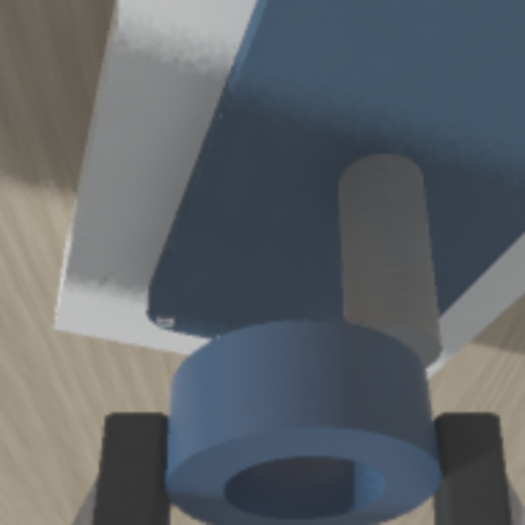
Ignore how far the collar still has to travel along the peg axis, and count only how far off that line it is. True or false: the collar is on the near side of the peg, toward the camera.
True

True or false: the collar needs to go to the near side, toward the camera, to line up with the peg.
False

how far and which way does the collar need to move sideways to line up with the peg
15 mm right

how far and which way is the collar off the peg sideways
15 mm left

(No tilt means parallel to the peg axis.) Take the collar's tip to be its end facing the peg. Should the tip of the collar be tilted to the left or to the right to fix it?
The tip should be tilted to the right.

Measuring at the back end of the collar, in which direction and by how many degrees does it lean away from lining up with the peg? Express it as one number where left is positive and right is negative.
-2°

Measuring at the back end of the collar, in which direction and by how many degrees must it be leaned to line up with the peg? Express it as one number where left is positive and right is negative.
+2°
